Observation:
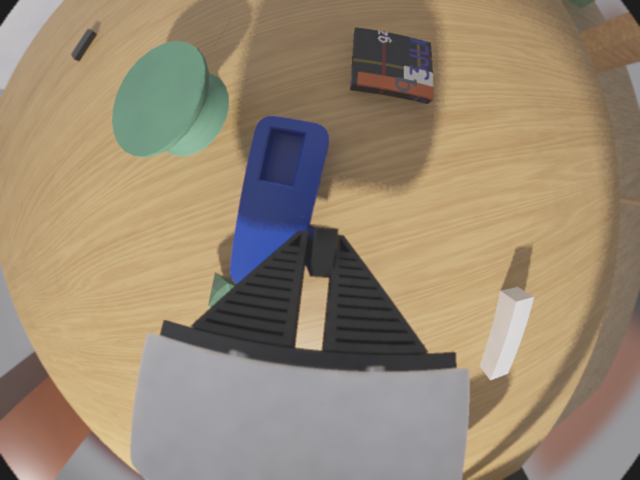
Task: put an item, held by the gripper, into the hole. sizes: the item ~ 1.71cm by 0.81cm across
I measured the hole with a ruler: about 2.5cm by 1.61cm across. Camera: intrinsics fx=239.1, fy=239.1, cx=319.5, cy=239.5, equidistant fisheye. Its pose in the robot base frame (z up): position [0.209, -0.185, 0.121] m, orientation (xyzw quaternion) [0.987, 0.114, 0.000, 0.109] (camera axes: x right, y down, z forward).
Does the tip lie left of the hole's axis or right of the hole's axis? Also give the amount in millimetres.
right, 15 mm

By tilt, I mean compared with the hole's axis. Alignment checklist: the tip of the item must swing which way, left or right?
right

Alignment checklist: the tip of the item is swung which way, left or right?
left

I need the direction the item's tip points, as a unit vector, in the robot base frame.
[-0.13, -0.15, -0.98]

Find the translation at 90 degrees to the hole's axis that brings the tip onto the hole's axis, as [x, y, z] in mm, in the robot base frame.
[-23.6, 35.3, 0.0]

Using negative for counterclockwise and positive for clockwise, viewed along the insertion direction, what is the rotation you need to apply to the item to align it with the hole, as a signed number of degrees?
+6.9°

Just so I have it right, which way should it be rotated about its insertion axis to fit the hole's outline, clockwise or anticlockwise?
Clockwise

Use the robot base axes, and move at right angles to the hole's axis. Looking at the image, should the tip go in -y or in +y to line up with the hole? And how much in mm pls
+y, 35 mm

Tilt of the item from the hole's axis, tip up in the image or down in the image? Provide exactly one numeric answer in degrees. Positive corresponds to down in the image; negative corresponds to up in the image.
6.5

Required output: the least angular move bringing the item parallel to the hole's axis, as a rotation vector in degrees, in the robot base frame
[8, -8, 0]

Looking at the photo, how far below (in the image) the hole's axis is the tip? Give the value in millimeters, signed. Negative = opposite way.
40

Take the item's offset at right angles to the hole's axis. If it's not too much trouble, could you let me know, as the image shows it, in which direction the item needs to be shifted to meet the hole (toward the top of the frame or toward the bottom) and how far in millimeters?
Toward the top of the frame, 40 mm
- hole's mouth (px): (281, 156)
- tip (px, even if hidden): (314, 242)
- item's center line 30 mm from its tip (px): (324, 252)
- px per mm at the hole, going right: 2.2
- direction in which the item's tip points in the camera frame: [-0.13, -0.10, 0.99]

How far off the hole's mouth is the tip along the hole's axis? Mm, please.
Unclear from nearly end-on: roughly 0 to 12 mm. A side view would settle it.
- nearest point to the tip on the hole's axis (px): (280, 155)
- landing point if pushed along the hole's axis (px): (314, 241)
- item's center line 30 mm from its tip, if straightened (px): (309, 262)
